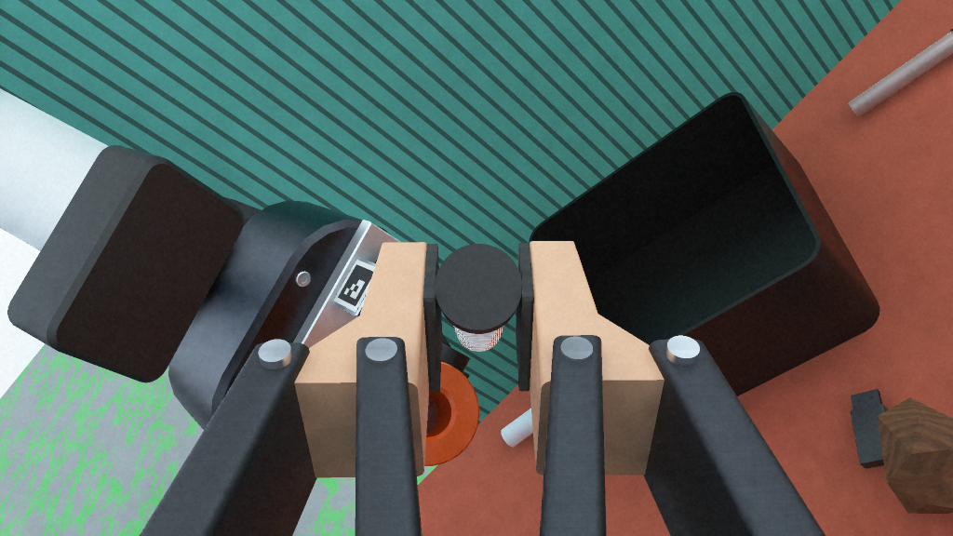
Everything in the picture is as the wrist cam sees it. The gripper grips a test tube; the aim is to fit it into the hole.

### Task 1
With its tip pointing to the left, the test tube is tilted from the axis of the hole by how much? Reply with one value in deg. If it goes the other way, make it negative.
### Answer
-9

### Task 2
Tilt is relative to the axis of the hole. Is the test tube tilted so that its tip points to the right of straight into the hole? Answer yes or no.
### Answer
yes

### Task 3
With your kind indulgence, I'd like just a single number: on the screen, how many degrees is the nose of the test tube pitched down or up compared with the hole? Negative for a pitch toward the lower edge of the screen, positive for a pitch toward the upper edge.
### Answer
+2°

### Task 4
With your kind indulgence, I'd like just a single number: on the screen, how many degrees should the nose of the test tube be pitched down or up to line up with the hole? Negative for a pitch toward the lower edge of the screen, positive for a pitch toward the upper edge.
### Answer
-2°

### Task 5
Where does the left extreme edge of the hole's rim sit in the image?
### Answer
[403, 412]

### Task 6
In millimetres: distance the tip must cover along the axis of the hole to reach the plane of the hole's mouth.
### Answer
Hard to tell from nearly end-on: roughly 0 to 15 mm. A look from the side would help.

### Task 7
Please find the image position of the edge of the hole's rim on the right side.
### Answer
[452, 412]

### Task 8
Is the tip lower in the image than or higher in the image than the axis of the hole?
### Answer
higher

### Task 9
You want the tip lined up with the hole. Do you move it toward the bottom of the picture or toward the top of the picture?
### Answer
down

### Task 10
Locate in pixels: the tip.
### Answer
[478, 328]

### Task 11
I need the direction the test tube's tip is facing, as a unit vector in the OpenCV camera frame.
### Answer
[0.00, 0.16, 0.99]

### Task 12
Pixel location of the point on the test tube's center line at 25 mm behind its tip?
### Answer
[478, 319]

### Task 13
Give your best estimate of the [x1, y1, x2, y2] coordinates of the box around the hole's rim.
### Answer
[403, 387, 452, 437]

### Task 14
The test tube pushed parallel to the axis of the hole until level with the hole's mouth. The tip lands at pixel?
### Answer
[477, 330]

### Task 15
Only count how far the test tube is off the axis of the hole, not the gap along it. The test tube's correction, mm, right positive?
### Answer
-12.4 mm

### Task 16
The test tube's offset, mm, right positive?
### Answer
12.4 mm

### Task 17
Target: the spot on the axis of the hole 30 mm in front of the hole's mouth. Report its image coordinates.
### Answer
[440, 410]

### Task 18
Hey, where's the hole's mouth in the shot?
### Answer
[427, 412]
